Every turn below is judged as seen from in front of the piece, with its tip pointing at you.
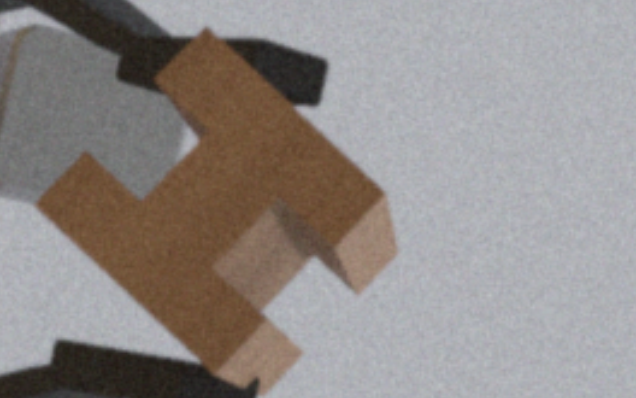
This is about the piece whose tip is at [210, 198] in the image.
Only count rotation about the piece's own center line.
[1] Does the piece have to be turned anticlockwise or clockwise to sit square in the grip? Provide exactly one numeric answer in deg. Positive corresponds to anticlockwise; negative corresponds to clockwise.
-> +31
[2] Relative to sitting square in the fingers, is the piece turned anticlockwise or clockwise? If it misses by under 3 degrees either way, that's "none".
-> clockwise
